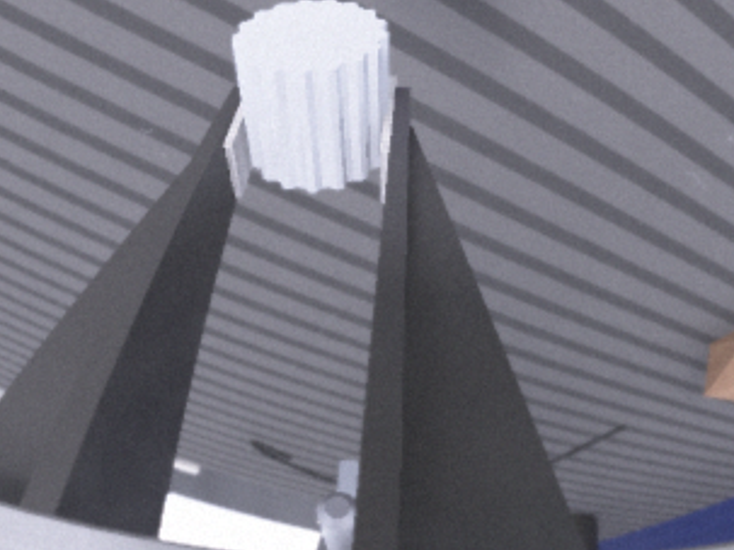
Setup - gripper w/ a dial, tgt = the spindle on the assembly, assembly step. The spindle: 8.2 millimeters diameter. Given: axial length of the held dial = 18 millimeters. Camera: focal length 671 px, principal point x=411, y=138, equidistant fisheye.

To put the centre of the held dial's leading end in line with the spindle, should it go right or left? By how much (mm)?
left, 5.5 mm
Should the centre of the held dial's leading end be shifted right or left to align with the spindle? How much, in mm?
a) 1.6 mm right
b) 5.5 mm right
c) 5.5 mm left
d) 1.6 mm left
c
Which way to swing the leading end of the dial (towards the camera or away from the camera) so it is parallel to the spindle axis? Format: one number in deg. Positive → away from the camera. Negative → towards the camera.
0
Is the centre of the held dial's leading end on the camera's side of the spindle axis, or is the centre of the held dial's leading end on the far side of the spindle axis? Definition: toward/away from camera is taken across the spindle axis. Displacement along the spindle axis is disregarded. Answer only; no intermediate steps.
far side
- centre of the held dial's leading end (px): x=319, y=145
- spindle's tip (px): x=337, y=507
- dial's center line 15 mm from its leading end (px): x=311, y=51
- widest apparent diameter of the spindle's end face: 25 px
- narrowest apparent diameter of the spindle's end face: 22 px
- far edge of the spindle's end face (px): x=335, y=496
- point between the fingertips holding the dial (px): x=325, y=100
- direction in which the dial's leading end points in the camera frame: [-0.01, 0.80, 0.60]
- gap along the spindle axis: 66.0 mm
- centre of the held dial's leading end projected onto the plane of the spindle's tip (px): x=346, y=395
